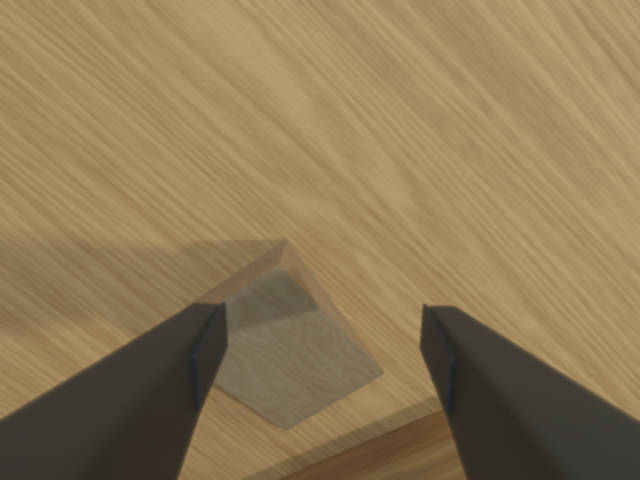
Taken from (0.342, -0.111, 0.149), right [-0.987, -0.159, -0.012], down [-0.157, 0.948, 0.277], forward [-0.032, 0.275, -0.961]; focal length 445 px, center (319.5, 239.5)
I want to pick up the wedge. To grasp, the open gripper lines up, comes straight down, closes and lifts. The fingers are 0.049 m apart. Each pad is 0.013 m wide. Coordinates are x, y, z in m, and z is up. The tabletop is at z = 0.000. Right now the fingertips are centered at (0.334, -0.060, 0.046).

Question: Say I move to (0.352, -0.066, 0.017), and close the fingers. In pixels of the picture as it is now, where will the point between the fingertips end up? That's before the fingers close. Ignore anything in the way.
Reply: (270, 257)

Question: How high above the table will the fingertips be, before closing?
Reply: 0.017 m

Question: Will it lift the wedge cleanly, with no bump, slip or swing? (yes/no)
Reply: no

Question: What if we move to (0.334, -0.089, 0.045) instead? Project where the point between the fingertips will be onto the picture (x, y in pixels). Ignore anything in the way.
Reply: (343, 213)

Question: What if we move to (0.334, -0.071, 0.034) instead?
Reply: (330, 268)
